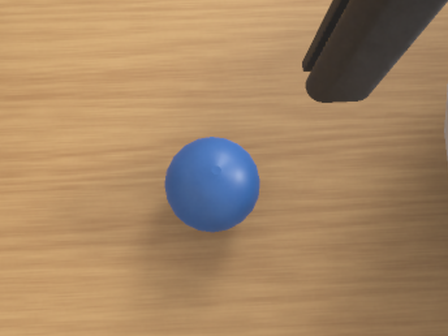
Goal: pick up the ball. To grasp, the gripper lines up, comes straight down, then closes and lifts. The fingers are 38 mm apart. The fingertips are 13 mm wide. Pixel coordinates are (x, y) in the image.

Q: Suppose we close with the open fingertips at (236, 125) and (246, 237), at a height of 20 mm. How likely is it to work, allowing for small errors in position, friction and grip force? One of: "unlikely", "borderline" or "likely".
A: borderline
